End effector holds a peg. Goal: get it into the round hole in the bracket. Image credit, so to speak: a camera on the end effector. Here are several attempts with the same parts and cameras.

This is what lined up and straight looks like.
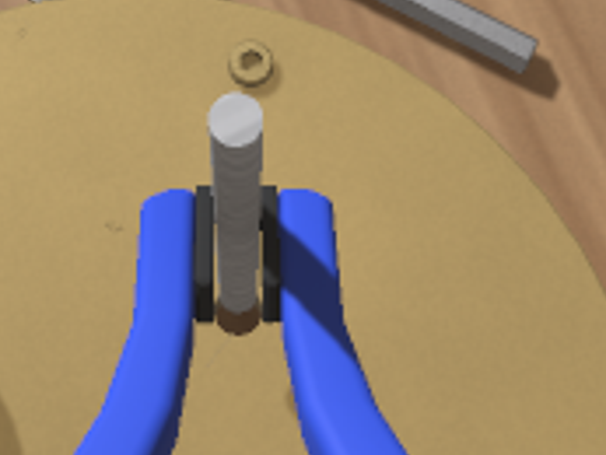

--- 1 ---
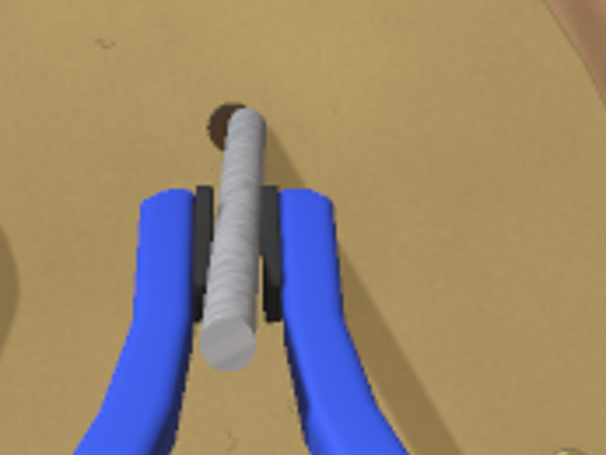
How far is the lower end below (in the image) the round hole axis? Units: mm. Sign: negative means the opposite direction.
-0.1
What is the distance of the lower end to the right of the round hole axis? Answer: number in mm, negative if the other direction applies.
1.7
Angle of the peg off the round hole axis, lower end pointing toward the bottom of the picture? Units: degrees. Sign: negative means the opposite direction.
-16.5
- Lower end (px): (247, 126)
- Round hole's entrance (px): (232, 127)

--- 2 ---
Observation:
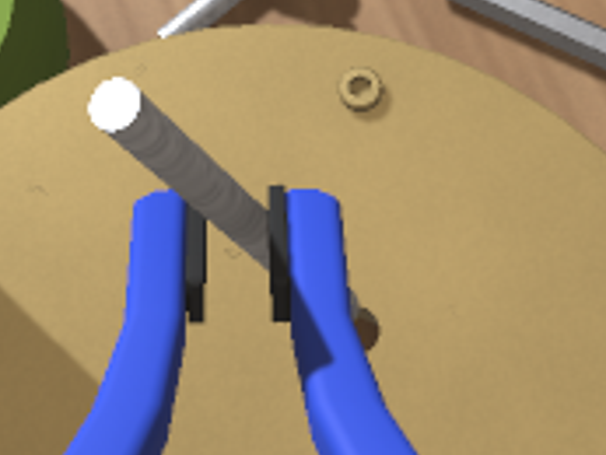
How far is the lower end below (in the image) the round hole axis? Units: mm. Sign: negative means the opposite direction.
1.1
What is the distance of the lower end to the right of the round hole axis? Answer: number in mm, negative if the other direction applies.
0.0
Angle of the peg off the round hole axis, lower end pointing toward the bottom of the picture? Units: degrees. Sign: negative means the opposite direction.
1.7
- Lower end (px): (340, 306)
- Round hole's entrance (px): (355, 330)

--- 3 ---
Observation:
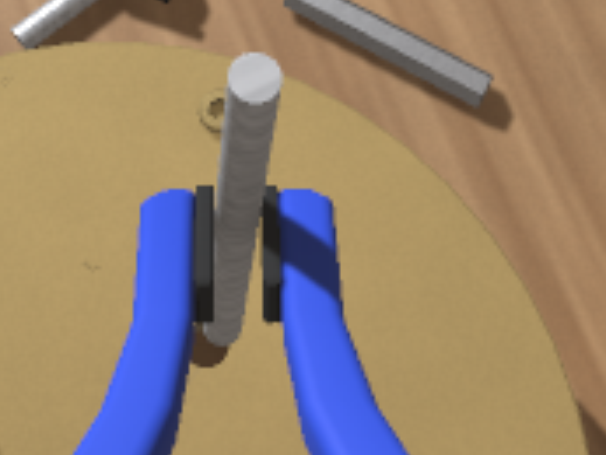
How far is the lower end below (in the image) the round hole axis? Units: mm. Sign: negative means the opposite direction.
1.9
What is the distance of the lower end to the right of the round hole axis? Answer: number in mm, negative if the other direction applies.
2.3
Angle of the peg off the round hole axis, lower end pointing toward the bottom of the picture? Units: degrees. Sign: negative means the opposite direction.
8.3
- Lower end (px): (222, 326)
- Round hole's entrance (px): (206, 344)

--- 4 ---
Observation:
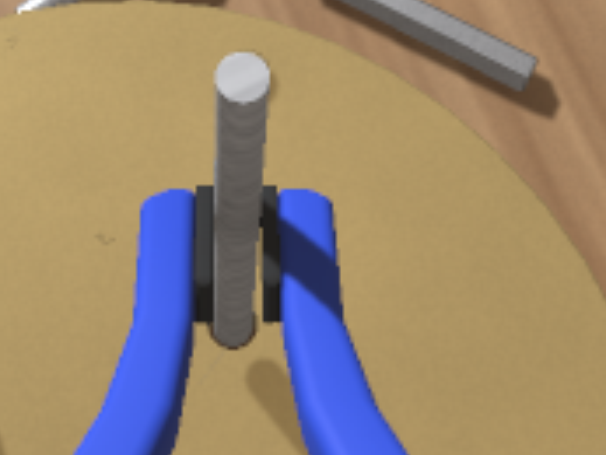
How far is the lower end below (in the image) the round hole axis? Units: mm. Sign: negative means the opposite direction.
1.3
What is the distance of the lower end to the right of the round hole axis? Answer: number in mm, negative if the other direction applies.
0.0
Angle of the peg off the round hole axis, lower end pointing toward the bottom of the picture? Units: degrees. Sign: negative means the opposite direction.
3.7
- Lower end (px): (232, 326)
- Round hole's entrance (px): (232, 323)

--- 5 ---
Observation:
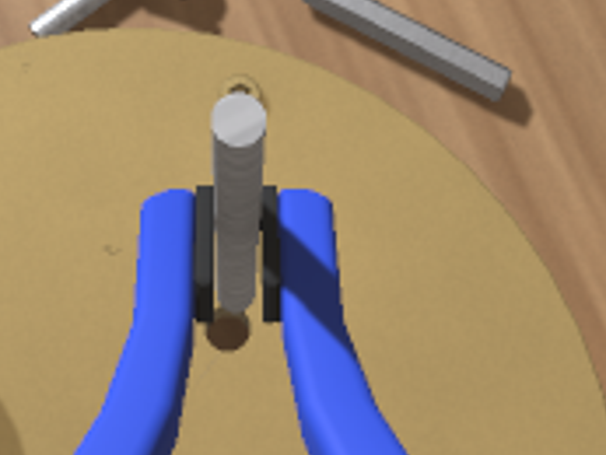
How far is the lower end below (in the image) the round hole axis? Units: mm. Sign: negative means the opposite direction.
0.9
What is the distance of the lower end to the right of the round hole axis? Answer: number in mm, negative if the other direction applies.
1.1
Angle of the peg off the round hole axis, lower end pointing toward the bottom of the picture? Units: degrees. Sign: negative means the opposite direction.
0.0
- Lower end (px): (235, 293)
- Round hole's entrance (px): (227, 328)

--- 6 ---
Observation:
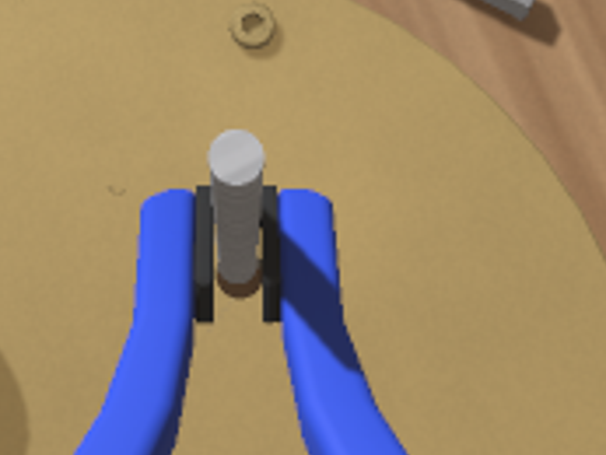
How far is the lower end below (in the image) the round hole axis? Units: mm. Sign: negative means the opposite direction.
0.1
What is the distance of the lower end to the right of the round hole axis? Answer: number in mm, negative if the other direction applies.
-0.3
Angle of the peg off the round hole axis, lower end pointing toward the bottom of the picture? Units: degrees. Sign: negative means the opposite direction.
0.0
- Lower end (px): (237, 264)
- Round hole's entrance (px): (240, 273)

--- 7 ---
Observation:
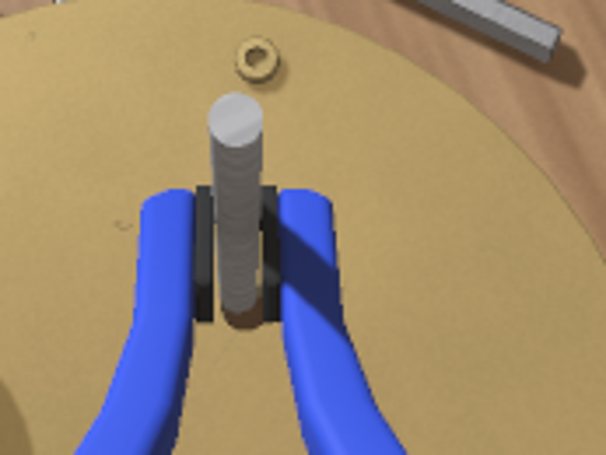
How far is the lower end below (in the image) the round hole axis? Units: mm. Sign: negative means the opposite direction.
0.5
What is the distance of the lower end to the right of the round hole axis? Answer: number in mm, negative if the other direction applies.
0.0
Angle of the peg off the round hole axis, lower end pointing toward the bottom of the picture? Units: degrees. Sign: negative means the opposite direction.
0.1
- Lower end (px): (238, 293)
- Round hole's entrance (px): (245, 306)
